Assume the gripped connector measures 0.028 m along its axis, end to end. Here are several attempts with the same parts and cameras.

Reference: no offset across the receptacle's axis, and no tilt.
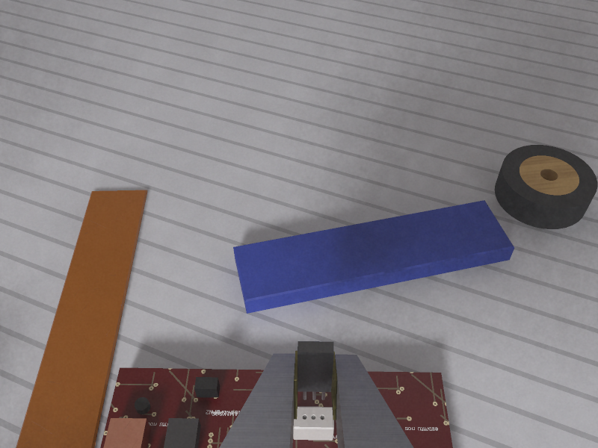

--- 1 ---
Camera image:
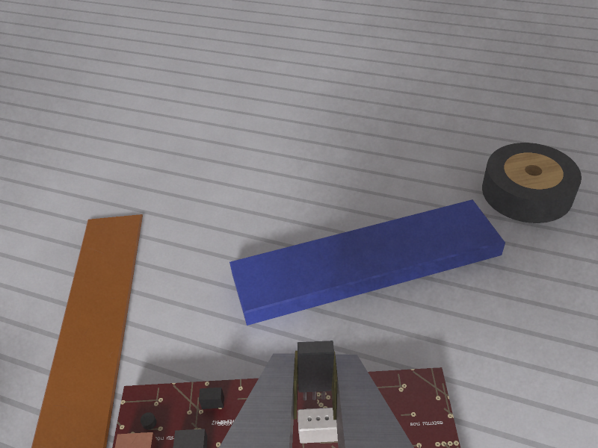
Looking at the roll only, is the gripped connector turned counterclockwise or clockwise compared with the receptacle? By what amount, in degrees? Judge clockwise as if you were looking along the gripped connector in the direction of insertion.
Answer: 1 degree counterclockwise
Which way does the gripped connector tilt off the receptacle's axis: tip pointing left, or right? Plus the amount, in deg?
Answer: 3 degrees left
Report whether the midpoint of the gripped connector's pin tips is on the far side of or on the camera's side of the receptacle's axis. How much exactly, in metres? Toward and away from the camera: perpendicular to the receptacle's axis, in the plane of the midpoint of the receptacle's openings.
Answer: 0.0009 m to the camera's side
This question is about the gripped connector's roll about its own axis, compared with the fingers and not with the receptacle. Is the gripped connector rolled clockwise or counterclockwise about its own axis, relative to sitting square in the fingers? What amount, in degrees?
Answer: 4 degrees counterclockwise

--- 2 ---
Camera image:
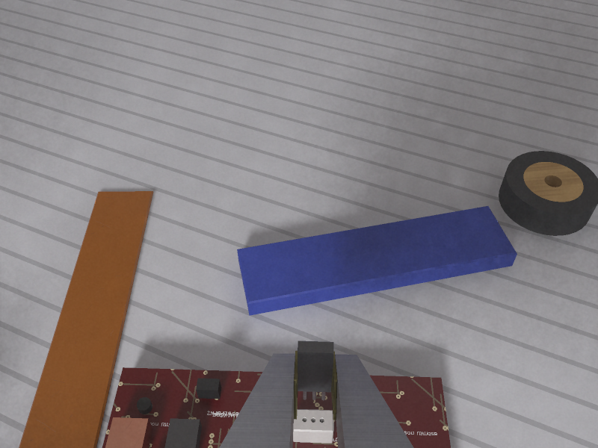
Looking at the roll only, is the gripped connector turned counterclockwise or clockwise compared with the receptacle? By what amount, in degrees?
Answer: 0 degrees
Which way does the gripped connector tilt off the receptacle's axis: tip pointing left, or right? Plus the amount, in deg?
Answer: 0 degrees
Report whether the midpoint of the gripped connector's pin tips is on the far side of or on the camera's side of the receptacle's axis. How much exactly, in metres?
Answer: 0.0000 m
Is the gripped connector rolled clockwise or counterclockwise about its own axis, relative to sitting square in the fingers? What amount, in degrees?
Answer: 1 degree clockwise

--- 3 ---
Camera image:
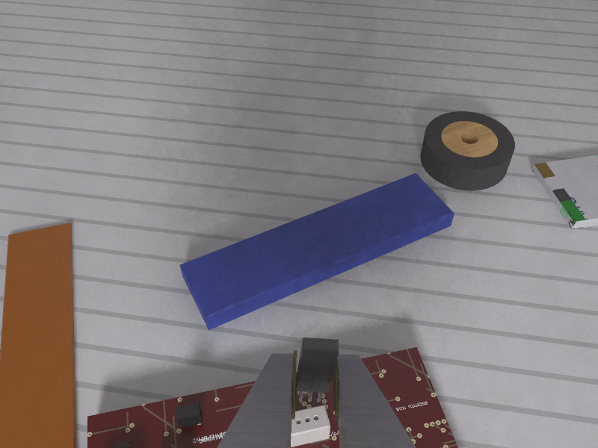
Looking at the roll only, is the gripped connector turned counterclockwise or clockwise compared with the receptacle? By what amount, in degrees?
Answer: 14 degrees clockwise
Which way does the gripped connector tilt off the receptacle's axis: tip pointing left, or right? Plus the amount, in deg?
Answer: 5 degrees left
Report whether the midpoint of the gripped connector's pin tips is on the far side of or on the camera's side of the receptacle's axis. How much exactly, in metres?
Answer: 0.0020 m to the far side
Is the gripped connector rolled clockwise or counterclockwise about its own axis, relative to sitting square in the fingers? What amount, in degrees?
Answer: 0 degrees

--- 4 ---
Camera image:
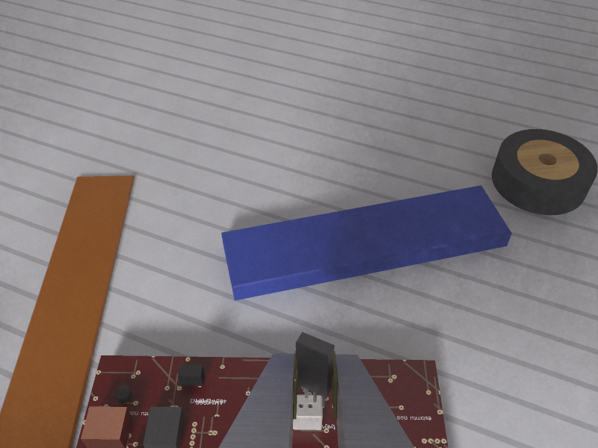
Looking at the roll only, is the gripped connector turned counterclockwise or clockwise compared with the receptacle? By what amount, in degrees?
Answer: 26 degrees clockwise
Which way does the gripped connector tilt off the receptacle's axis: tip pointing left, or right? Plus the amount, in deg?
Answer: 1 degree right
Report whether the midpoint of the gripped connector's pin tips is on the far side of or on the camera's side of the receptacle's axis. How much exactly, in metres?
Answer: 0.0000 m
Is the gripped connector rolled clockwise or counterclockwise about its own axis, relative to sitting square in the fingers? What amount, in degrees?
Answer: 26 degrees clockwise

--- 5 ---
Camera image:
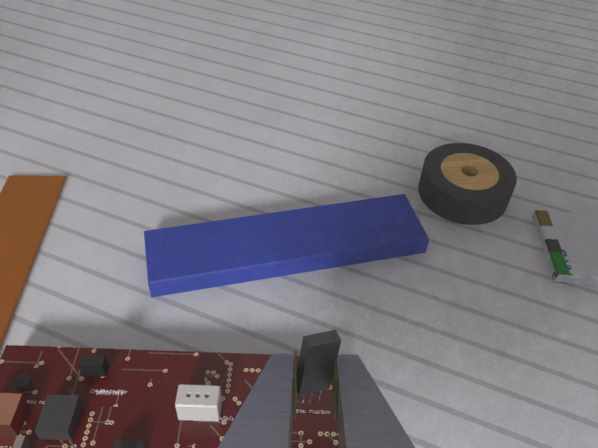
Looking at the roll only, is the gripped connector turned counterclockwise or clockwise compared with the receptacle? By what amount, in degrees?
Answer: 20 degrees counterclockwise
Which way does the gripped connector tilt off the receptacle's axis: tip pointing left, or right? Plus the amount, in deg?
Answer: 5 degrees left
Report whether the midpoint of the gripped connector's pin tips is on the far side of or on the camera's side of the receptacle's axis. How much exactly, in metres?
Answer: 0.0063 m to the camera's side
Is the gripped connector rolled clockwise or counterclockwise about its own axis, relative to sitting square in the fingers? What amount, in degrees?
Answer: 21 degrees counterclockwise

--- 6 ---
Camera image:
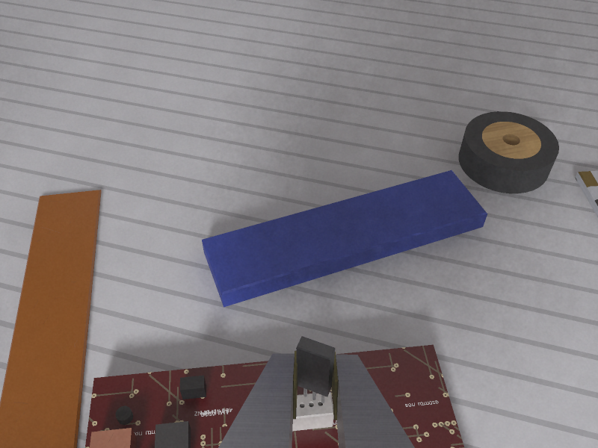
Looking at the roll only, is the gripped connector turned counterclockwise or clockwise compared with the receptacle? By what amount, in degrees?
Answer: 29 degrees clockwise
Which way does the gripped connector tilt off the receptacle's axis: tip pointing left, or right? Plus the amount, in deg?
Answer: 1 degree right
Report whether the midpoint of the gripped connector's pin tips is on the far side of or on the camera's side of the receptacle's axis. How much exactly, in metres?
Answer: 0.0013 m to the far side
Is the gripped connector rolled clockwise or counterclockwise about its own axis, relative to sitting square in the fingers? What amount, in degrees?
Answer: 21 degrees clockwise

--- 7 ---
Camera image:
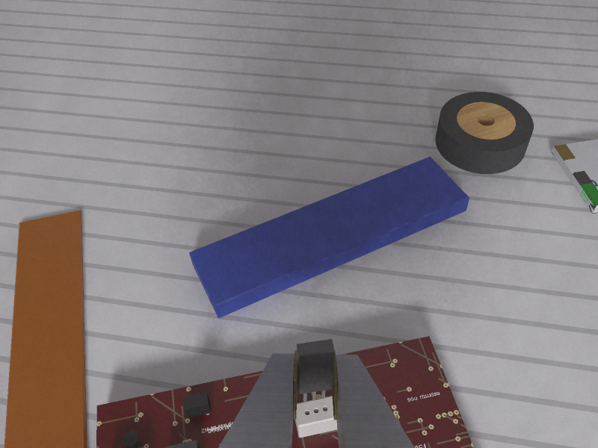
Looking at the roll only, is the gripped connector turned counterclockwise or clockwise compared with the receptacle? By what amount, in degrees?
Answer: 2 degrees clockwise
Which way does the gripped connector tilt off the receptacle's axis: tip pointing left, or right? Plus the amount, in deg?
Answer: 2 degrees left
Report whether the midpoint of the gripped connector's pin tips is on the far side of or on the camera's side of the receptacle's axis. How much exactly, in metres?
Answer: 0.0018 m to the far side
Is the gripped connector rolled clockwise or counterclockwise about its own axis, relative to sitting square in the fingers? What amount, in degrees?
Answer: 10 degrees counterclockwise
